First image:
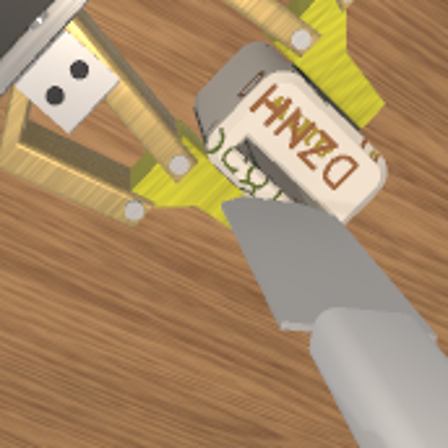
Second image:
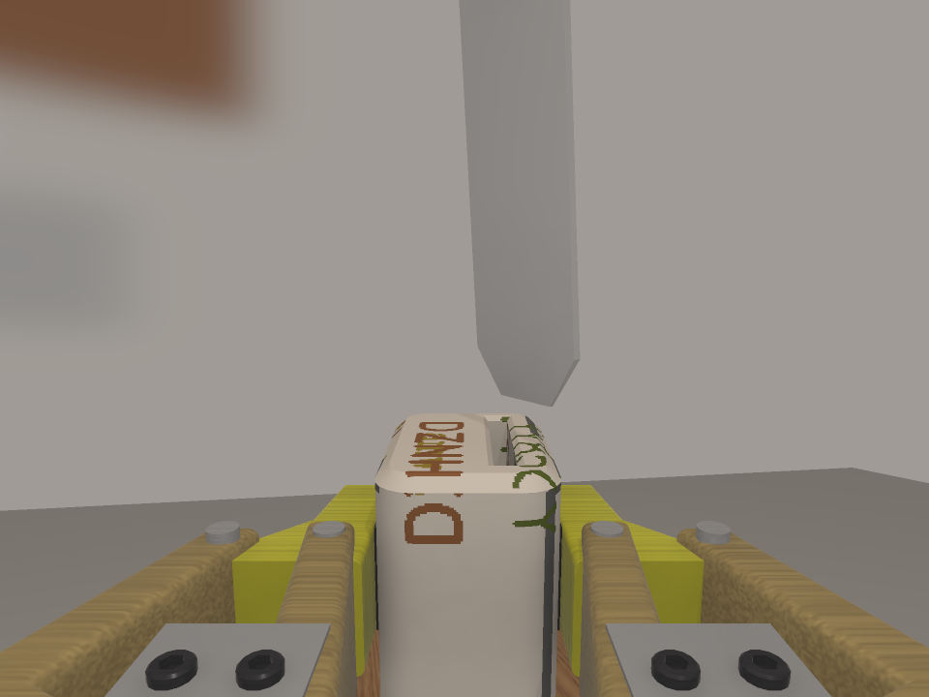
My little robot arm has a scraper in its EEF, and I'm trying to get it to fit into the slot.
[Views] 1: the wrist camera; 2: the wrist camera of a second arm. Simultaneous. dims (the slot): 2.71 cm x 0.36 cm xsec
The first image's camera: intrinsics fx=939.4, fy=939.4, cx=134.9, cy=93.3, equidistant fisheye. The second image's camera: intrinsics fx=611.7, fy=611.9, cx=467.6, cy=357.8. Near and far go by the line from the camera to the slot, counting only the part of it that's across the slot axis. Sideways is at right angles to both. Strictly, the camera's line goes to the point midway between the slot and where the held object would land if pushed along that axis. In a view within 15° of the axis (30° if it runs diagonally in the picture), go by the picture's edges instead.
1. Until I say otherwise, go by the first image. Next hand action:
Tilt the scraper's tail end 3 degrees left, pivoting on its tip. Twist it 34 degrees clockwise, as seen from its tail end. Shift the scraper 4.2 mm right. Then push it straight in.
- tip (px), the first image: (272, 201)
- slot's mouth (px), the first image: (285, 184)
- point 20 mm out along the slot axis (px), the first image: (301, 214)
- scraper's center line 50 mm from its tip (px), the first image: (331, 288)
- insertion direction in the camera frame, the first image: [-0.01, -0.21, 0.98]
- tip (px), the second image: (525, 400)
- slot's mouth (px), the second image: (501, 437)
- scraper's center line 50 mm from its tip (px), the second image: (512, 78)
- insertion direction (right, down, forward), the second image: [0.00, 0.99, 0.16]
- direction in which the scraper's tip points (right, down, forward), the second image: [0.06, 0.99, 0.15]
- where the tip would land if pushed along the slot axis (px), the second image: (525, 440)
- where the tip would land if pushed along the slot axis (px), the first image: (267, 191)
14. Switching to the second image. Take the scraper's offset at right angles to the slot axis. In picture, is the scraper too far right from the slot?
Yes
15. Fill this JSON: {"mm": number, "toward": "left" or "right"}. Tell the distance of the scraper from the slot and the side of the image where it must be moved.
{"mm": 4.0, "toward": "left"}
